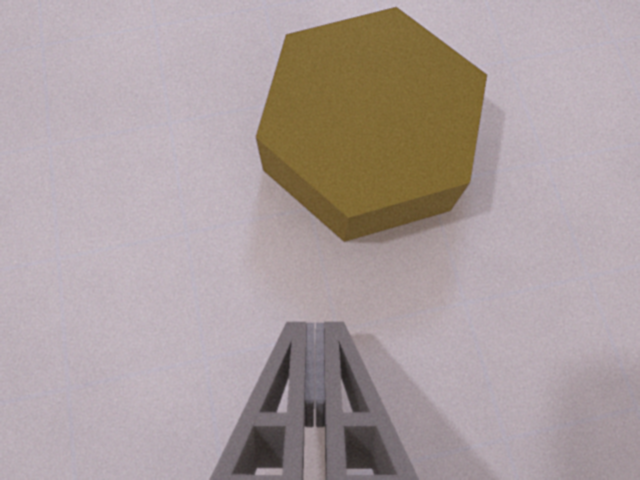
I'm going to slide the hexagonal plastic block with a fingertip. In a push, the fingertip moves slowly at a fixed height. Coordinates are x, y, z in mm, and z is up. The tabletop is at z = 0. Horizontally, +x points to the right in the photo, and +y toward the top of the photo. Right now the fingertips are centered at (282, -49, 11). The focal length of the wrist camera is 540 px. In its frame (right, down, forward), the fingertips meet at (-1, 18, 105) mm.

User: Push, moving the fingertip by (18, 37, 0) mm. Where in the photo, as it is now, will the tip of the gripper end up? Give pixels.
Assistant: (398, 158)

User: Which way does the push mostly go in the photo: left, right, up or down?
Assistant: up

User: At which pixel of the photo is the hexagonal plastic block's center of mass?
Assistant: (370, 124)

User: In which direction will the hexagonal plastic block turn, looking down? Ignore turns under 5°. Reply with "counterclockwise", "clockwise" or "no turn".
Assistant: counterclockwise
